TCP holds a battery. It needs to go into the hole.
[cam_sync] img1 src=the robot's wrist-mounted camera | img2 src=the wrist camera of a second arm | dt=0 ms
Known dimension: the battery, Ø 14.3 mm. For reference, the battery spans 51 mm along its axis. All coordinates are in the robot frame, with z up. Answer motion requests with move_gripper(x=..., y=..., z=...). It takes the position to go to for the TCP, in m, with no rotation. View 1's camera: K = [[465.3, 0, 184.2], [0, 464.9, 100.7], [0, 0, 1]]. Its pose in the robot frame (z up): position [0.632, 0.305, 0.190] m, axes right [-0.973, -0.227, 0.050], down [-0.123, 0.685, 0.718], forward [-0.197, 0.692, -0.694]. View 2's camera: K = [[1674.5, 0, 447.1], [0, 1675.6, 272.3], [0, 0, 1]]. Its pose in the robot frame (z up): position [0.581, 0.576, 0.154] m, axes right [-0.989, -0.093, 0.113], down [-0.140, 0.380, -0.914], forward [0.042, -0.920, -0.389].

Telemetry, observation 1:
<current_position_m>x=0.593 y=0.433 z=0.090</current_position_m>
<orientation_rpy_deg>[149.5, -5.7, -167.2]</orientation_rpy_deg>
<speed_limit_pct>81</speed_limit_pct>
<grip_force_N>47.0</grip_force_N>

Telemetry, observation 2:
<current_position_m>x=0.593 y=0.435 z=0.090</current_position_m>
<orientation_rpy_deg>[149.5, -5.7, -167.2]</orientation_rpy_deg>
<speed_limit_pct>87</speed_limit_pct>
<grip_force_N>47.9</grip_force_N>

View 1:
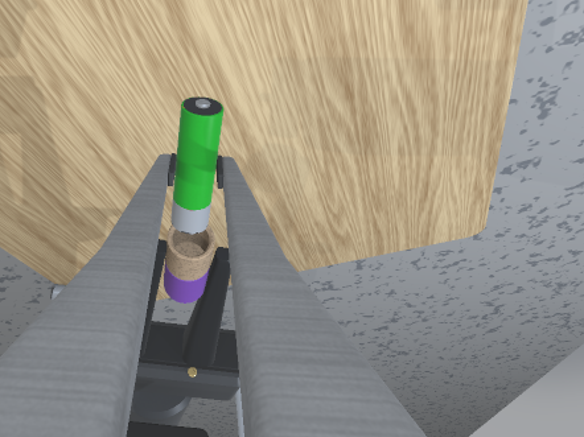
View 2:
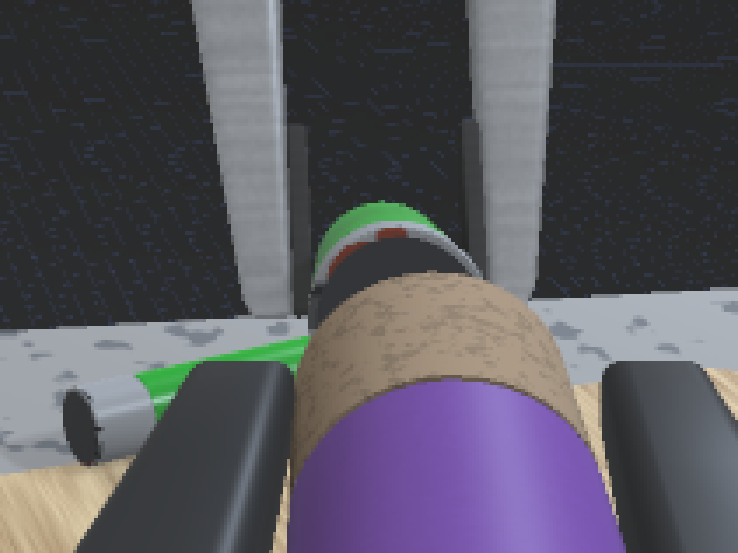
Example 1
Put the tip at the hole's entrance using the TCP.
move_gripper(x=0.589, y=0.447, z=0.090)
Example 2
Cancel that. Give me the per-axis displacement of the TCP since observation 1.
x=0.000 y=0.002 z=0.000
